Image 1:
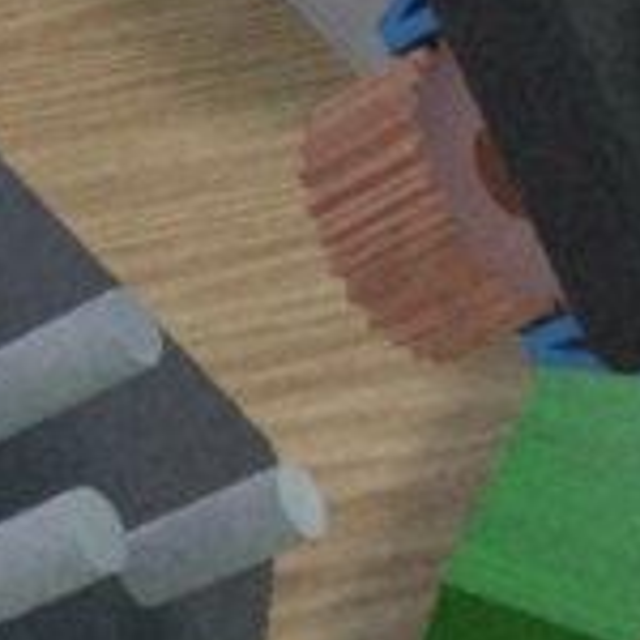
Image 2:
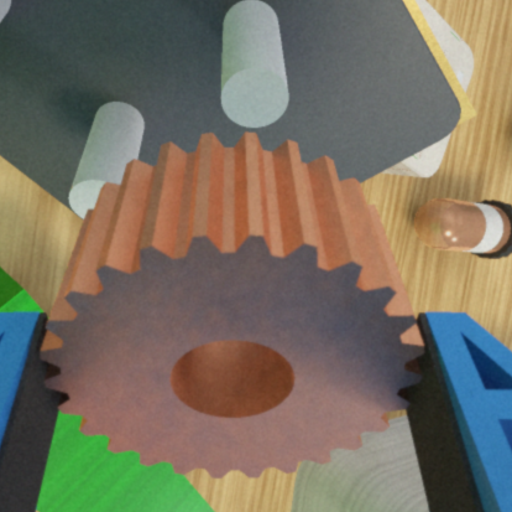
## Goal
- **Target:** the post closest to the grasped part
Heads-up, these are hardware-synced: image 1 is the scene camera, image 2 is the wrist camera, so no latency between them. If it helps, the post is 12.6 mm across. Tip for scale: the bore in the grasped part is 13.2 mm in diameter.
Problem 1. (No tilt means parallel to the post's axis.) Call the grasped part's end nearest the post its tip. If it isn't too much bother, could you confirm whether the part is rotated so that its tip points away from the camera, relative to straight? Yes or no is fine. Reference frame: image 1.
Yes
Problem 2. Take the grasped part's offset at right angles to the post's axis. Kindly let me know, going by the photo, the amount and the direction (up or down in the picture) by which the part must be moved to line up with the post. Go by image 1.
Up, 4.2 mm
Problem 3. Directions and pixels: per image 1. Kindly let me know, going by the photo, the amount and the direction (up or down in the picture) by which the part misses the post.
Down, 4.2 mm
